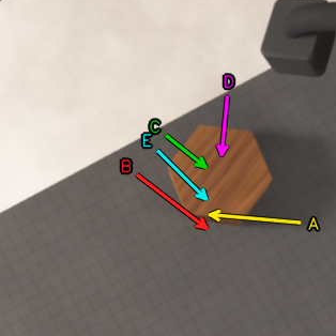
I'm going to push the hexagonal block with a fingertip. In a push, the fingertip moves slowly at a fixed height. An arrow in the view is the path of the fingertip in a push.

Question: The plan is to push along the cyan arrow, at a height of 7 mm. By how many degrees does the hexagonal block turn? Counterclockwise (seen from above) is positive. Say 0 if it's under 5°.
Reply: 37
